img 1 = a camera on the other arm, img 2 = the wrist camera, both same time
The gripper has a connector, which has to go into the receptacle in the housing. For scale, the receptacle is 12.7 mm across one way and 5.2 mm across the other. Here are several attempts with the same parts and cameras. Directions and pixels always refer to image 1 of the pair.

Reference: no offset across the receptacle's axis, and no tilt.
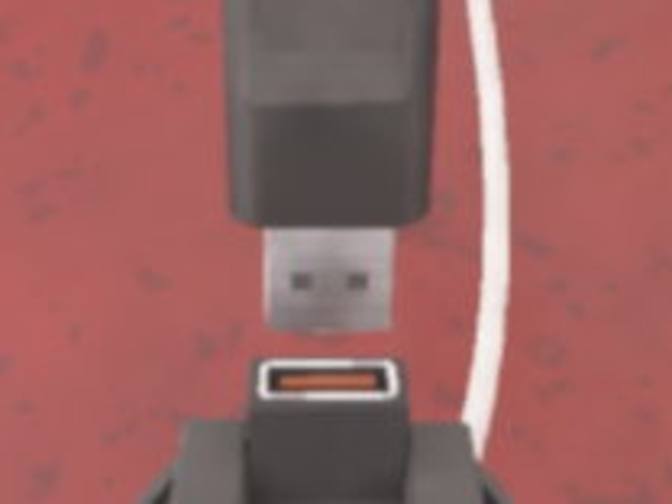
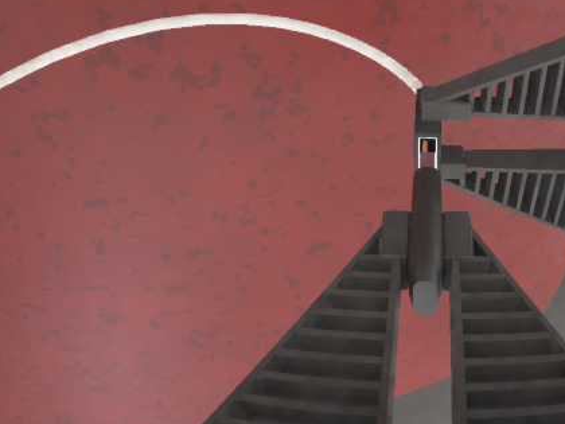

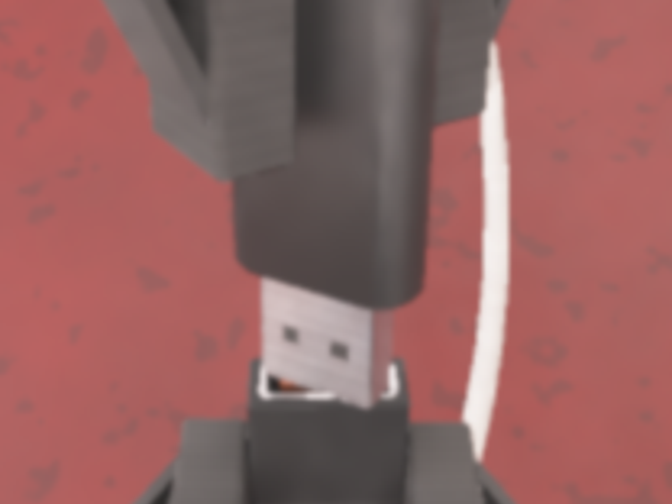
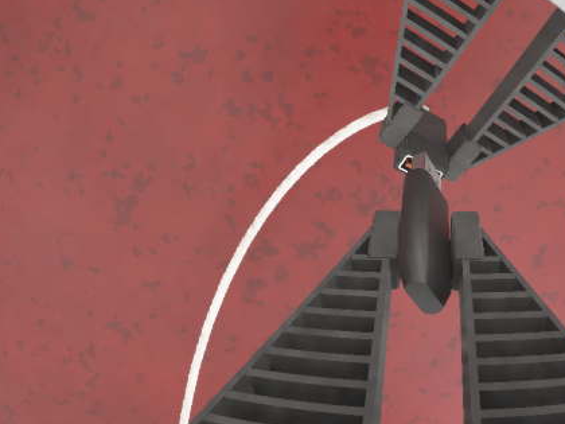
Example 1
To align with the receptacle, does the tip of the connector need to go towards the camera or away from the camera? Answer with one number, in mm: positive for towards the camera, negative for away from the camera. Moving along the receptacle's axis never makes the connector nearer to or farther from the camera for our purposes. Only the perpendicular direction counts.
-3.5
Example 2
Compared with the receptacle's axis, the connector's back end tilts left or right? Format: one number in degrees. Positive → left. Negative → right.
0
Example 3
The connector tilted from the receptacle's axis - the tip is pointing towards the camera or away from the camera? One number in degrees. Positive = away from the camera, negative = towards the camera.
0

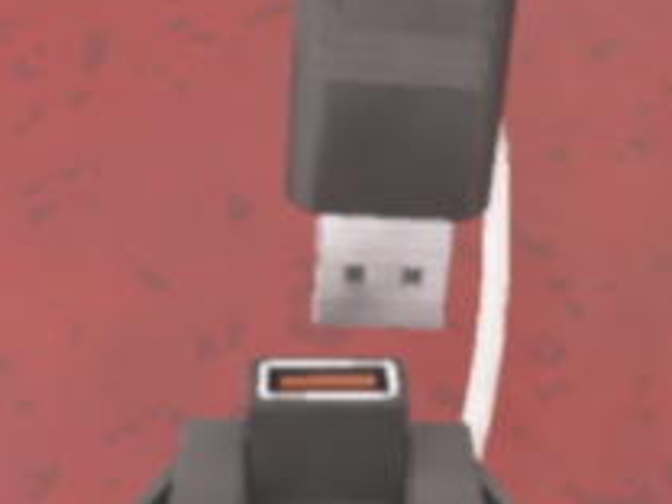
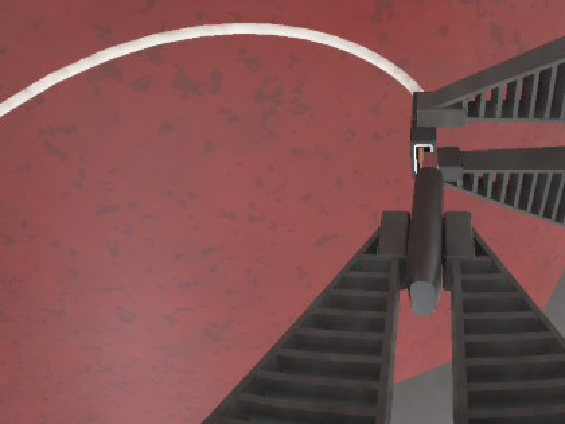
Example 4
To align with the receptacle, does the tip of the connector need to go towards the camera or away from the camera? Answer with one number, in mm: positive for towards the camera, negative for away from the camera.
-2.2
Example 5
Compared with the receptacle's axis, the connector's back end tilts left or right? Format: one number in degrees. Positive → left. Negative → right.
-3
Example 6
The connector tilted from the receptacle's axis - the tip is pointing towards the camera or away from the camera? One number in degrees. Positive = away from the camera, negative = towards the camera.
-2
